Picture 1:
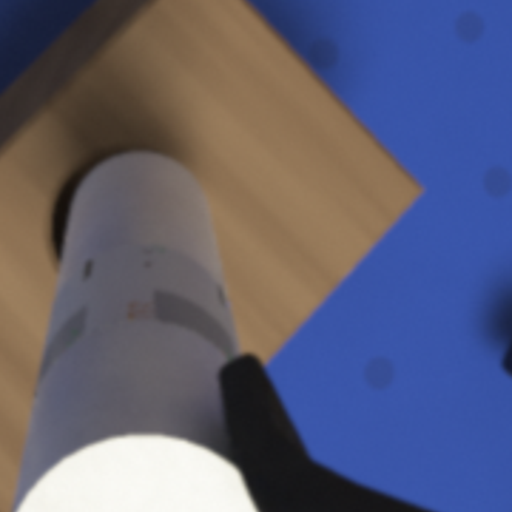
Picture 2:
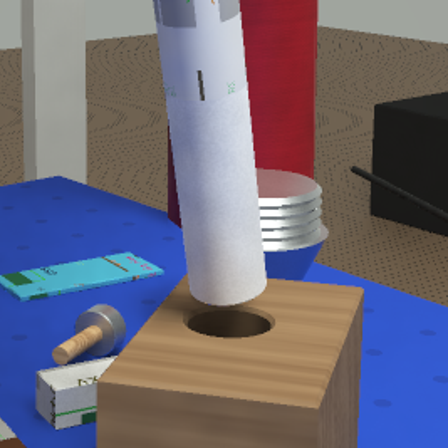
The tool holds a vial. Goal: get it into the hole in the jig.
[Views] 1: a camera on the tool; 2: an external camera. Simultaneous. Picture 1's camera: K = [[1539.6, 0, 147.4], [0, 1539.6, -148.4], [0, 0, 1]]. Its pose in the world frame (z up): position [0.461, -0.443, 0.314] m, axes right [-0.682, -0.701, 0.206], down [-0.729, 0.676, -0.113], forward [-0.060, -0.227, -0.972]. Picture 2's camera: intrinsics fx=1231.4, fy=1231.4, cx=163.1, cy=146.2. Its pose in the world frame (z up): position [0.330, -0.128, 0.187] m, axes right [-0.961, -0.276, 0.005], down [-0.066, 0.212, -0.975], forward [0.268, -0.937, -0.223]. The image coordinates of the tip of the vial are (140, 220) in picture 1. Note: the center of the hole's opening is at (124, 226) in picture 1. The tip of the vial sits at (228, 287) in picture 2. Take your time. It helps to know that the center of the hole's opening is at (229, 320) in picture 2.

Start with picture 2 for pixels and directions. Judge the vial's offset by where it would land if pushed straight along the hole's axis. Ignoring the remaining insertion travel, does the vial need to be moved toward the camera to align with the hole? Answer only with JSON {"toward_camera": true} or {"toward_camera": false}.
{"toward_camera": true}

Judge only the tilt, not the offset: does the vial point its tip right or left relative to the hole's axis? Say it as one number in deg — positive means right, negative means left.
+6

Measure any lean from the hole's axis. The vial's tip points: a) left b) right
b

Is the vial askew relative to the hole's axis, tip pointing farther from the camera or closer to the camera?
Farther

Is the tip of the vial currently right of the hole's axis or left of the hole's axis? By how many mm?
0 mm
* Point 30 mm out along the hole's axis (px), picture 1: (163, 251)
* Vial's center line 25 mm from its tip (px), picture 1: (140, 259)
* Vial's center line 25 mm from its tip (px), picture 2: (219, 211)
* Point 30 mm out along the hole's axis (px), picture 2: (231, 221)
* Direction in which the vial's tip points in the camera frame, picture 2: [0.12, 0.91, 0.40]
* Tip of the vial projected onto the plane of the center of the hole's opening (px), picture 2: (227, 318)
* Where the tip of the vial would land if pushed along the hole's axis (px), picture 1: (128, 213)
